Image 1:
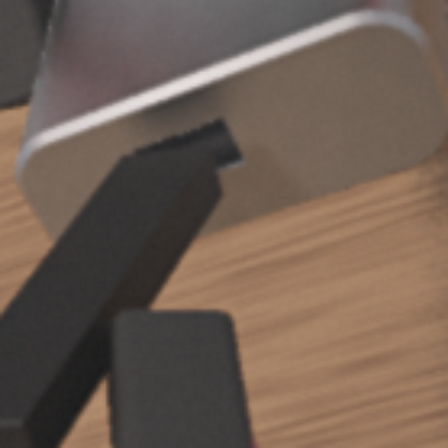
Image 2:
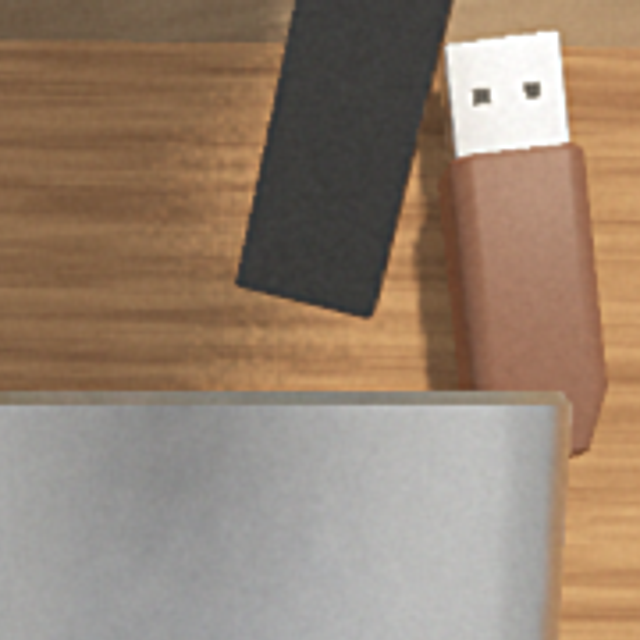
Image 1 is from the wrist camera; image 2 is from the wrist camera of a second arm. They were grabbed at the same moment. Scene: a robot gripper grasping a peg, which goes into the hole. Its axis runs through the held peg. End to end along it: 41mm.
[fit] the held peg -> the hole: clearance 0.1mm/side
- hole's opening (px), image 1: [188, 156]
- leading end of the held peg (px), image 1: [173, 173]
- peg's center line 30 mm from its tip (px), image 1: [40, 362]
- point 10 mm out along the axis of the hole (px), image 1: [181, 221]
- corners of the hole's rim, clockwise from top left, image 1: [133, 151], [222, 118], [244, 161], [156, 192]
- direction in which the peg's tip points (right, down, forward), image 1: [0.42, -0.59, 0.68]
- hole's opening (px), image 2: [301, 391]
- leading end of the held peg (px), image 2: [306, 299]
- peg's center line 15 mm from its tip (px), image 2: [367, 38]
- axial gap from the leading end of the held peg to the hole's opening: 6 mm
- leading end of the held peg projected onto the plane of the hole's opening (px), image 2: [305, 391]
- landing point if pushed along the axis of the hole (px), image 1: [178, 138]
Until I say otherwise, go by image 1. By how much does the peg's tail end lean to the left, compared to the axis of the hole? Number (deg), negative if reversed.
16
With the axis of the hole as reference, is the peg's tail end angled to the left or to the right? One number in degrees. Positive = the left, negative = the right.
16
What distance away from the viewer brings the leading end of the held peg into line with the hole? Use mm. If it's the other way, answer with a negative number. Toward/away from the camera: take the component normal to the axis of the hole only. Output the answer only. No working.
2
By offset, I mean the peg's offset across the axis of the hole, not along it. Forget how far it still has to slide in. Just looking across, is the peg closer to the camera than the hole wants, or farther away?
closer
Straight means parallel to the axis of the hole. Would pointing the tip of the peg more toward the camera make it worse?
No
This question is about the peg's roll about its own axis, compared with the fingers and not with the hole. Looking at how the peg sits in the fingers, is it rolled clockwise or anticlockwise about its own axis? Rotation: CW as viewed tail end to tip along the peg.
anticlockwise
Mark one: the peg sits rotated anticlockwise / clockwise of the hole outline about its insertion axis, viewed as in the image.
clockwise
